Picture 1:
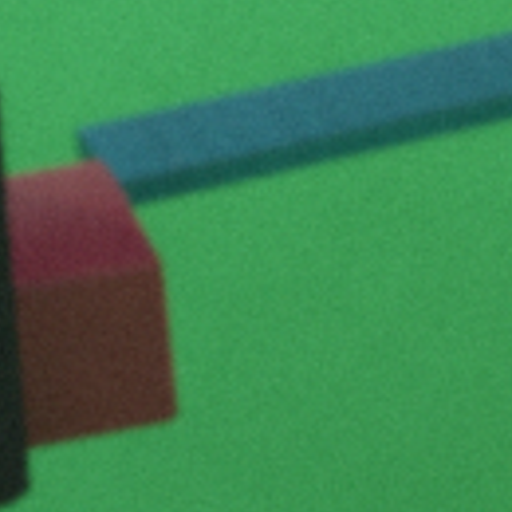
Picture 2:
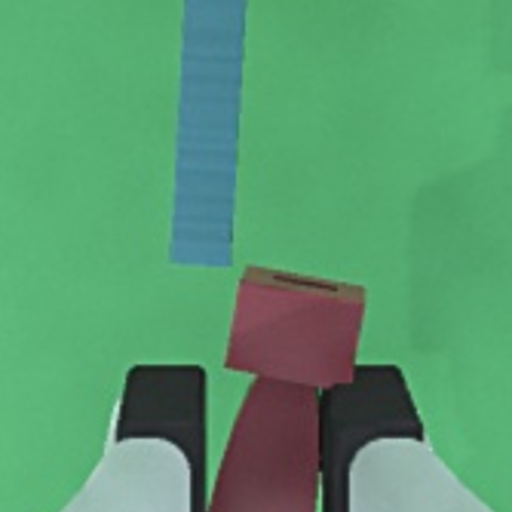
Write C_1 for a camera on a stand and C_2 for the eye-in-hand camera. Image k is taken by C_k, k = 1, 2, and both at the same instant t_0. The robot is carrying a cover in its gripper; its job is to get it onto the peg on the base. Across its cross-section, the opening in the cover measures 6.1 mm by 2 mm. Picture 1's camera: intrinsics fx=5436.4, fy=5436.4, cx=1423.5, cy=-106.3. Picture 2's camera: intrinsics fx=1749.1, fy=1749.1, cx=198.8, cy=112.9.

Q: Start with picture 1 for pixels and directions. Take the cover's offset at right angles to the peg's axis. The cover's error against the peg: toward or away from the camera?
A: Toward

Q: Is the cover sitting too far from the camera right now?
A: No

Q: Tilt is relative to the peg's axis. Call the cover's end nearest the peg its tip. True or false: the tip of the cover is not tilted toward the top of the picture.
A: True

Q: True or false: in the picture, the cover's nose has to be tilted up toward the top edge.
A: True

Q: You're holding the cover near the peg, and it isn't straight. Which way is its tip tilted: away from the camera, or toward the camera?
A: toward

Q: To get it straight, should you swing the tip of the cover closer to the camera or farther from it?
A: farther

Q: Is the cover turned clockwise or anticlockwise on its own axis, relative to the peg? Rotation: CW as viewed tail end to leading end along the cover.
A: Anticlockwise

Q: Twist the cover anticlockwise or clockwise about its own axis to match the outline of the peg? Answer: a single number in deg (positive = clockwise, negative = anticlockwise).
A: 5.7

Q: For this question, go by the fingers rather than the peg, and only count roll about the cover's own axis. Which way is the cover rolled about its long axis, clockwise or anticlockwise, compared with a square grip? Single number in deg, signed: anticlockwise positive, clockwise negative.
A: 5.8

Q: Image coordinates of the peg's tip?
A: (97, 169)

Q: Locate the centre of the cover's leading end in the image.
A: (142, 287)

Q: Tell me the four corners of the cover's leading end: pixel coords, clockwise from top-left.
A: (104, 154), (163, 258), (181, 425), (122, 315)

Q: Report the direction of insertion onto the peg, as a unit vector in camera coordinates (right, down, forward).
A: [0.86, -0.20, 0.47]

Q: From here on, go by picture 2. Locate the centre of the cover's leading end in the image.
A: (304, 283)

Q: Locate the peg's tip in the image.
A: (200, 263)

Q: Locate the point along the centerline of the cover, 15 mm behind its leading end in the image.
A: (276, 435)

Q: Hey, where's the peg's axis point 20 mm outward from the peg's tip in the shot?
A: (188, 471)

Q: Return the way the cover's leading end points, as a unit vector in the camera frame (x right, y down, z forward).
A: [0.17, -0.98, -0.13]

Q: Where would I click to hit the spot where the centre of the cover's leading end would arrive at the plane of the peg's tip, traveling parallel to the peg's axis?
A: (305, 268)

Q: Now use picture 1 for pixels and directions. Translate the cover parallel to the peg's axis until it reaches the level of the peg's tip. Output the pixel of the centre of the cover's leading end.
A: (173, 280)

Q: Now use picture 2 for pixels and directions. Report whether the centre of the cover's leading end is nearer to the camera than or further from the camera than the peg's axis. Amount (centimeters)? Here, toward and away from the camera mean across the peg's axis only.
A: 0.1 cm further

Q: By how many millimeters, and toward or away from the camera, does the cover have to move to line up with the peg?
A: 1 mm toward the camera.
